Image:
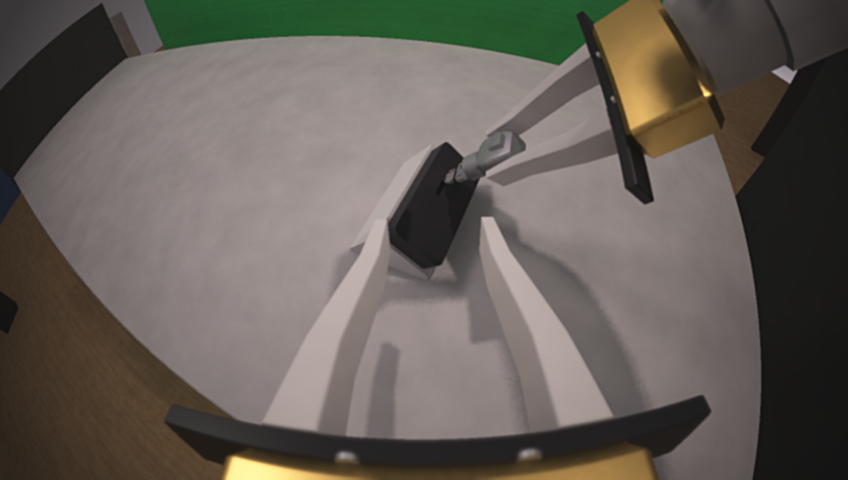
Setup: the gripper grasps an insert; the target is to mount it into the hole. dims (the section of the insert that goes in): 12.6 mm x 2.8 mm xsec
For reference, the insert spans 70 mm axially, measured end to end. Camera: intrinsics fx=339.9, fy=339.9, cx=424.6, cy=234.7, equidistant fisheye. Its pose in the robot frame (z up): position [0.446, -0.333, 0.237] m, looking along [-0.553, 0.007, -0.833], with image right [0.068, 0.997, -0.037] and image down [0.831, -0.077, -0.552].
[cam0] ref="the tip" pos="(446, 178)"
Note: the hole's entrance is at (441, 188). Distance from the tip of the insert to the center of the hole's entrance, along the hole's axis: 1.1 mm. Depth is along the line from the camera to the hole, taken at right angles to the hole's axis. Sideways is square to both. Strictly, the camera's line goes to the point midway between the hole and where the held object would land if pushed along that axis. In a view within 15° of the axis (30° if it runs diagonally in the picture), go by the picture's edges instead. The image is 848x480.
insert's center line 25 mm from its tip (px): (469, 168)
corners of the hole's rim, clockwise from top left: (442, 179), (446, 183), (439, 196), (435, 192)
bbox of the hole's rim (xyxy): [435, 179, 446, 196]
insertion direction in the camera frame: [-0.58, 0.21, 0.79]
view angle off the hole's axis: 44°
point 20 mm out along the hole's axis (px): (458, 179)
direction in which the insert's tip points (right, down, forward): [-0.62, 0.18, 0.76]

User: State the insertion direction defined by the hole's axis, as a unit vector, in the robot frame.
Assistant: [-0.30, -0.59, -0.75]

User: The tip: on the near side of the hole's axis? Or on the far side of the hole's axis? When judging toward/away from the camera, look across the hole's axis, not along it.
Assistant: far side

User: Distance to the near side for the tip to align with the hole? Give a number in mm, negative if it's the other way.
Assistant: 8.9

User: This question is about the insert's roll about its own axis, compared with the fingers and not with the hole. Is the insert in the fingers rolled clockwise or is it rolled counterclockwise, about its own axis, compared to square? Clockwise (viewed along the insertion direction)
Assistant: clockwise

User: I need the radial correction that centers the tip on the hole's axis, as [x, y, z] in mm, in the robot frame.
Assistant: [9.0, -4.4, -0.1]

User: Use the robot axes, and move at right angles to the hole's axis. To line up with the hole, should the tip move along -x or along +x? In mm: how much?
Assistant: 9.0 mm +x

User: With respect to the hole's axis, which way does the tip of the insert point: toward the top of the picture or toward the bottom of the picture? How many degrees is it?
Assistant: 3° up

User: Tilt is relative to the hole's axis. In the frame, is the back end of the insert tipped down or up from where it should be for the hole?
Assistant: down
